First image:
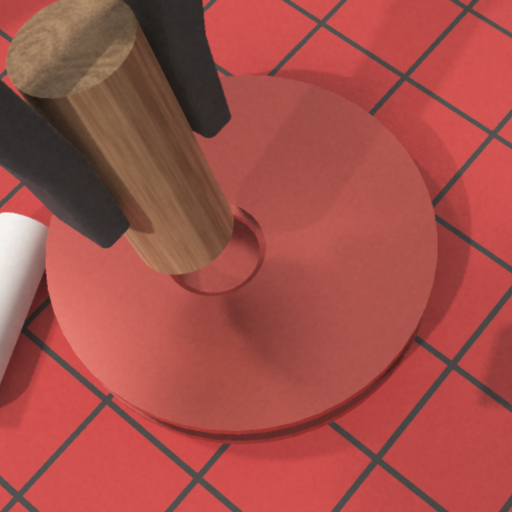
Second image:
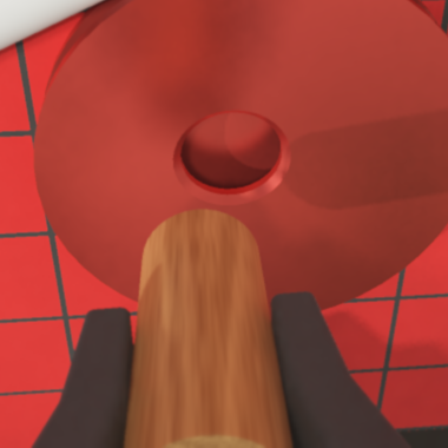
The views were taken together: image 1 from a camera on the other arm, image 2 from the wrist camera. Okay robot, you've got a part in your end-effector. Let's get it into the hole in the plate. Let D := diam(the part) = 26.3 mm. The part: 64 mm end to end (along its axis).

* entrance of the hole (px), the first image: [214, 248]
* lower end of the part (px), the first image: [184, 229]
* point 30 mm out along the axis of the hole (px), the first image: [198, 198]
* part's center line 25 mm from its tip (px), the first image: [147, 170]
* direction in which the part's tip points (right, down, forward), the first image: [0.20, 0.44, 0.88]
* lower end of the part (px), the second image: [201, 261]
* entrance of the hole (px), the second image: [232, 159]
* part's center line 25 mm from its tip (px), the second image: [203, 332]
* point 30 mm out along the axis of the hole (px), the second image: [243, 240]
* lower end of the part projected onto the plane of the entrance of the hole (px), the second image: [195, 173]
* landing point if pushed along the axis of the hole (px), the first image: [202, 279]

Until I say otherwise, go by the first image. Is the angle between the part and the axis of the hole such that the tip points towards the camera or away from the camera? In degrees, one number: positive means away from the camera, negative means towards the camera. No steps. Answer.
-9.7

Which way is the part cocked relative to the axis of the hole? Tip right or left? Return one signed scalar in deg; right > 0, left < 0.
7.2

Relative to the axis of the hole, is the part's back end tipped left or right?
left

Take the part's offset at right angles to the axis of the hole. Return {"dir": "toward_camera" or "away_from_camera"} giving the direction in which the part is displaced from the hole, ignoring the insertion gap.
{"dir": "toward_camera"}

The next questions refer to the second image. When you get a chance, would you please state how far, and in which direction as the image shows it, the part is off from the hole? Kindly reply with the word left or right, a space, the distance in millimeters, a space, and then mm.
left 9.8 mm

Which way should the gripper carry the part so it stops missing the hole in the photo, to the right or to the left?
It should carry it to the right.
